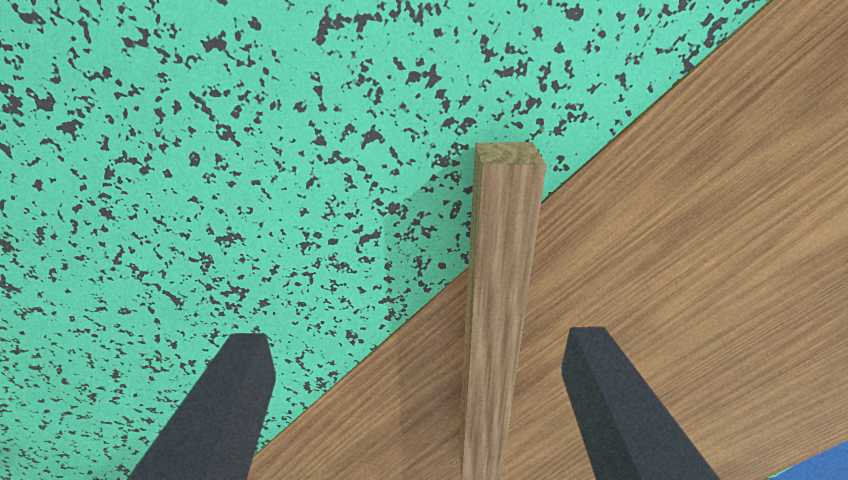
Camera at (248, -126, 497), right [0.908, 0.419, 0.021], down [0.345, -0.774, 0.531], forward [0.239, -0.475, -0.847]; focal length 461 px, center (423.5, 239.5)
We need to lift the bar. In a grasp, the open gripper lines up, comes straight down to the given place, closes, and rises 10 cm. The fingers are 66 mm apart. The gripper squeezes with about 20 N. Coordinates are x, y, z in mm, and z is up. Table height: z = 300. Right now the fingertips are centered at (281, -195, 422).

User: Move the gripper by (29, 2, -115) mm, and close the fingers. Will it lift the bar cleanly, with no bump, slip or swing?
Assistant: Yes

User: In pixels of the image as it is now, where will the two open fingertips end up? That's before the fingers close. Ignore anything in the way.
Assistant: (404, 179) and (550, 177)

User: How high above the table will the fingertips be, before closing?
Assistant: 7 mm
